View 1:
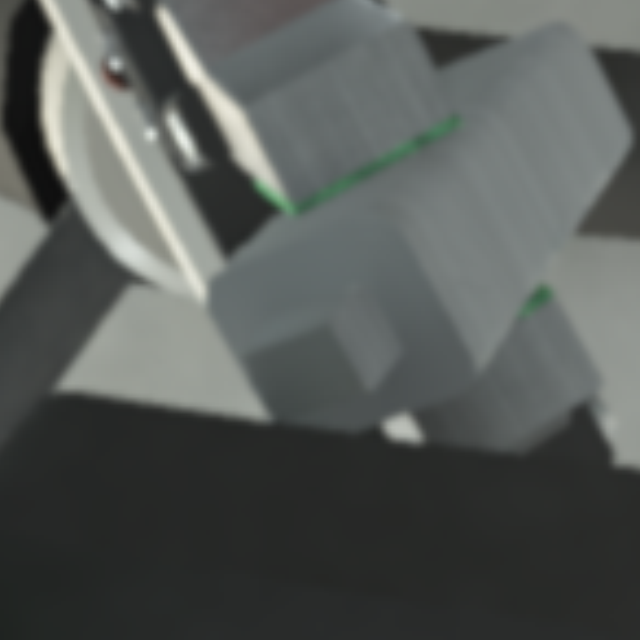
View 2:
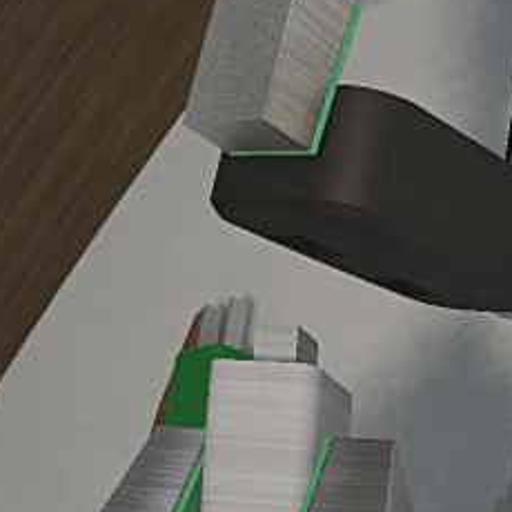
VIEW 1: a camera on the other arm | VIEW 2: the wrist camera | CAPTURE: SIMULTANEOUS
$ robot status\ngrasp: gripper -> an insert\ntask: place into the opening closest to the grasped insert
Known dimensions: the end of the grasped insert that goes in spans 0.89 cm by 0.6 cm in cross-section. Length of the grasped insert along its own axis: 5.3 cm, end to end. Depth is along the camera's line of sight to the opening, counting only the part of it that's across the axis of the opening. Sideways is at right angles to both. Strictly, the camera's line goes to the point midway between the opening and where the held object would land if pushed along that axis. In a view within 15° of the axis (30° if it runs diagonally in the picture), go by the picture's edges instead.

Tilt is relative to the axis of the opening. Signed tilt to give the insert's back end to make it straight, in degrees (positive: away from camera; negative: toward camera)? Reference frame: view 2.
+8.7°
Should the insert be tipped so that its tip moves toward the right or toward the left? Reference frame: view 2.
Its tip should move toward the right.
